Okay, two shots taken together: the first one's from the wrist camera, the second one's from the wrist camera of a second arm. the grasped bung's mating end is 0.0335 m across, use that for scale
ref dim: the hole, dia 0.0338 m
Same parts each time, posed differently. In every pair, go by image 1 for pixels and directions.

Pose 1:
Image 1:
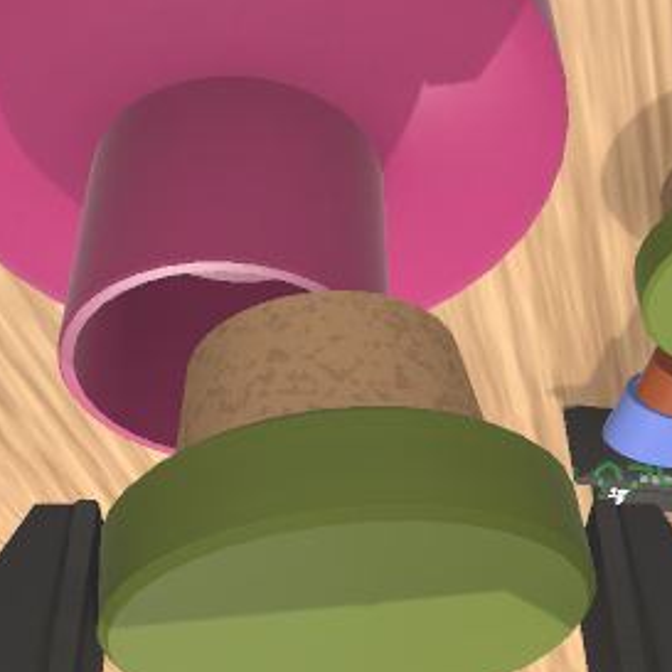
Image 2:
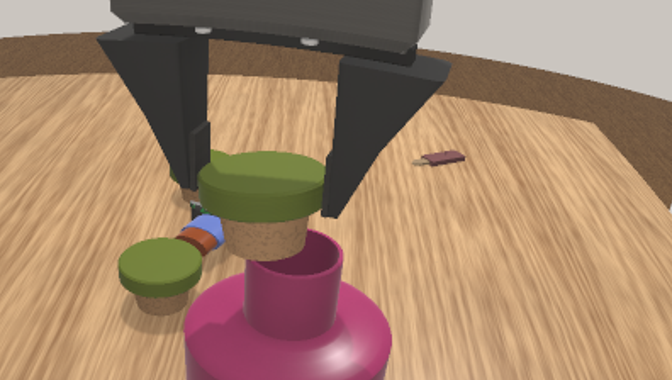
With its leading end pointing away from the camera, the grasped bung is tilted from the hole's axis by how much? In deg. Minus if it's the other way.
-4
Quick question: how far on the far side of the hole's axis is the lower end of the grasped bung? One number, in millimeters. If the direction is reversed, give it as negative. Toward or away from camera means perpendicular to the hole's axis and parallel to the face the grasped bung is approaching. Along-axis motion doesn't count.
-3
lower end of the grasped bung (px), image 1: (323, 372)

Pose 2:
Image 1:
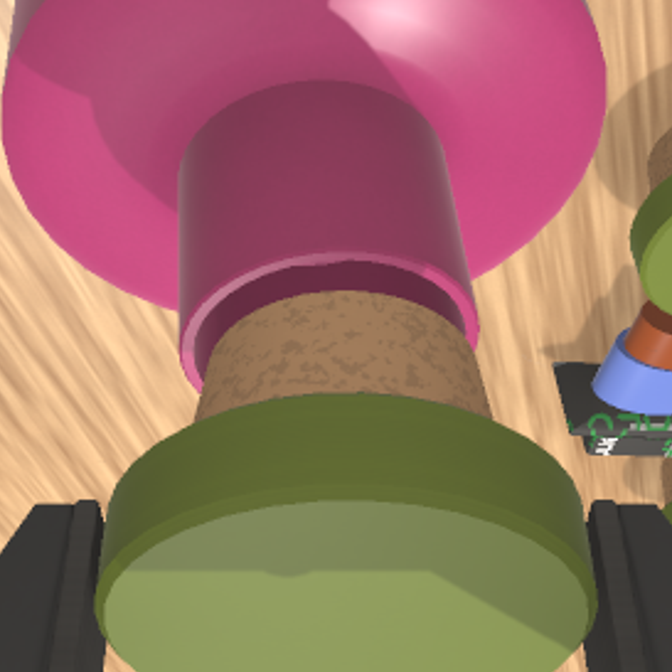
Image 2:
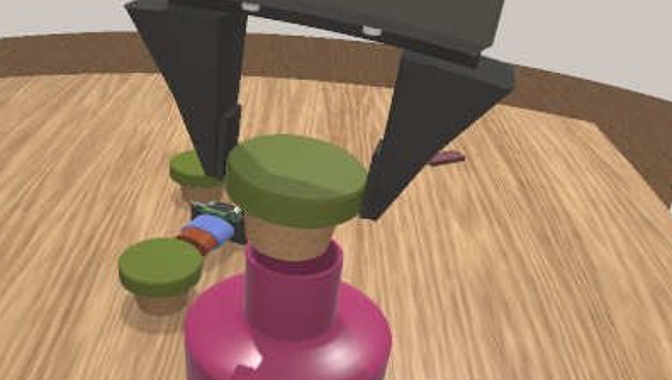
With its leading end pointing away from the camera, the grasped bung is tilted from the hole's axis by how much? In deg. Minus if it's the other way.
2
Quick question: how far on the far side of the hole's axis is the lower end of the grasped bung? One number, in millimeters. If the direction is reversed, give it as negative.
-12
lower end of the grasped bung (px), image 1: (342, 379)
